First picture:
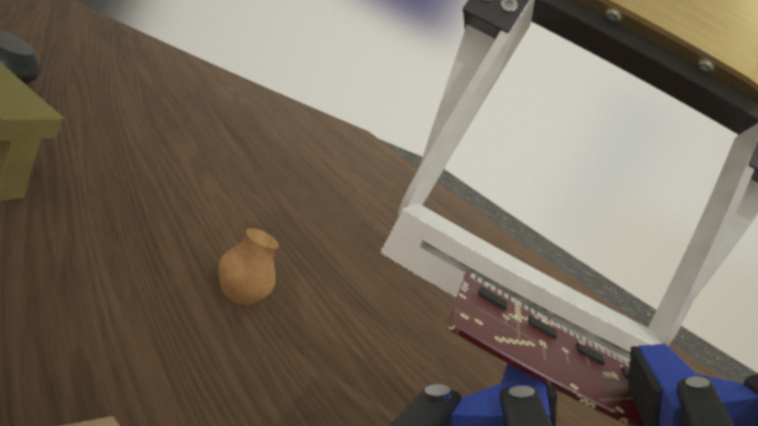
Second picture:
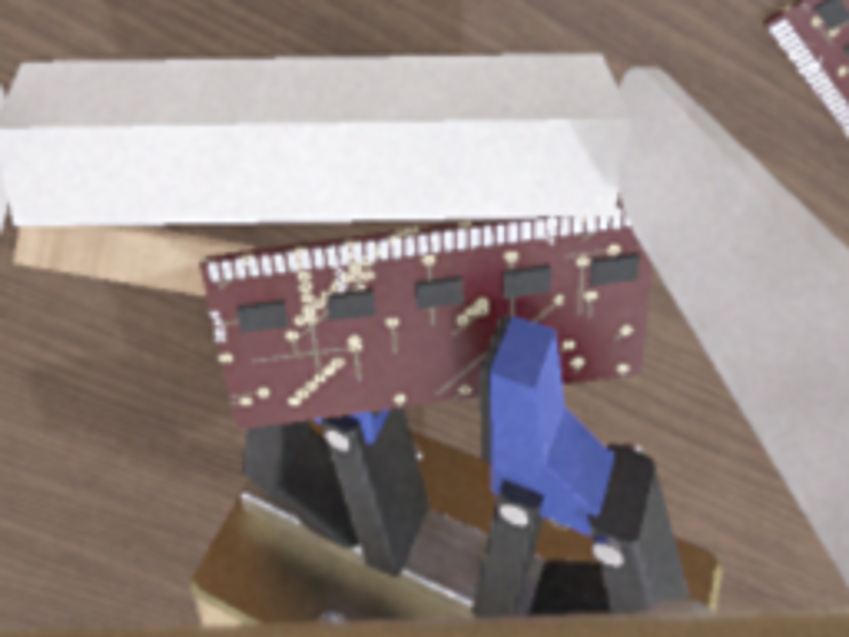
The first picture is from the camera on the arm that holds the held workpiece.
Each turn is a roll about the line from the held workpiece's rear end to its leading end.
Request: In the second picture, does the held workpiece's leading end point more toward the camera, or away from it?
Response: Toward
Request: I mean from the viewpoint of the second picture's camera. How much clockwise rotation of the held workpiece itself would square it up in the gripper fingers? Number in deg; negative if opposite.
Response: 32
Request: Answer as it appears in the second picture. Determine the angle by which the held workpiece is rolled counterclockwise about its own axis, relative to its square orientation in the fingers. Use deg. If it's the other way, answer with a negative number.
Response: 32
